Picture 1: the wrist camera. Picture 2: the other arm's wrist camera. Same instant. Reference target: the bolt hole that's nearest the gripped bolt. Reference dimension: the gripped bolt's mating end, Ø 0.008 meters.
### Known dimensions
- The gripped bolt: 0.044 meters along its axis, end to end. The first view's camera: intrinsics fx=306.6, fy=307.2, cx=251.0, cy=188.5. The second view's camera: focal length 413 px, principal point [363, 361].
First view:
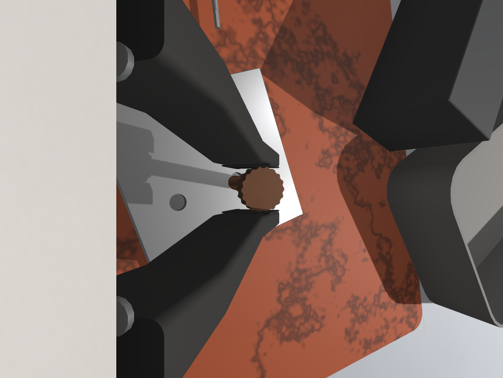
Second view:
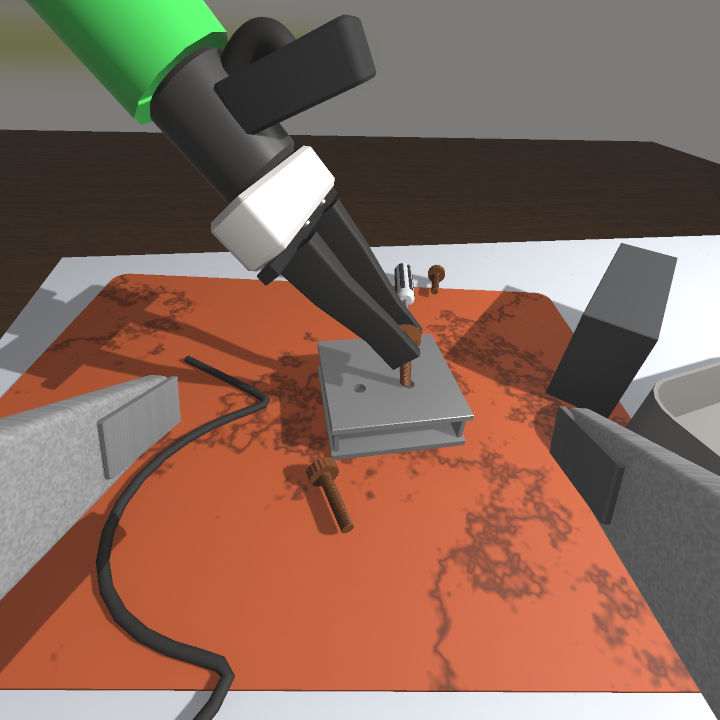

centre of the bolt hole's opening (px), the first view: [236, 180]
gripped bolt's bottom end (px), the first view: [234, 182]
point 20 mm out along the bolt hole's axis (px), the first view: [252, 179]
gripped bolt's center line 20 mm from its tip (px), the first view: [245, 185]
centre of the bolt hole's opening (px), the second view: [408, 383]
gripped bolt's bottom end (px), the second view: [405, 382]
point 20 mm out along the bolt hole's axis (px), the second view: [412, 362]
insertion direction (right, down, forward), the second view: [-0.06, 0.77, 0.64]
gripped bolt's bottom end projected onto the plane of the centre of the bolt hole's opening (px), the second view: [404, 384]
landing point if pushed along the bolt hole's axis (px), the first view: [233, 182]
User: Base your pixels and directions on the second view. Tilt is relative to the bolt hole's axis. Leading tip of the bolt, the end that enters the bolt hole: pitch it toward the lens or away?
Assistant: Toward the lens
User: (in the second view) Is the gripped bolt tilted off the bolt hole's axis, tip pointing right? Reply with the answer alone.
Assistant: yes
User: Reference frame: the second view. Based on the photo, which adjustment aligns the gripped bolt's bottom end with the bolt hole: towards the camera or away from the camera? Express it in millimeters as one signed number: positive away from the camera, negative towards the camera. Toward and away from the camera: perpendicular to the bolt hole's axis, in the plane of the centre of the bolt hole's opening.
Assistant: 1.4
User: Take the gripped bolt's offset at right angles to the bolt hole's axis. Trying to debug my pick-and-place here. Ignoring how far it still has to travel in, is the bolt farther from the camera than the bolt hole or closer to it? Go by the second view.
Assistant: Closer
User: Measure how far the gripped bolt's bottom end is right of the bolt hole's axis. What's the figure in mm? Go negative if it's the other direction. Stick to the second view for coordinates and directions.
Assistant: -2.3
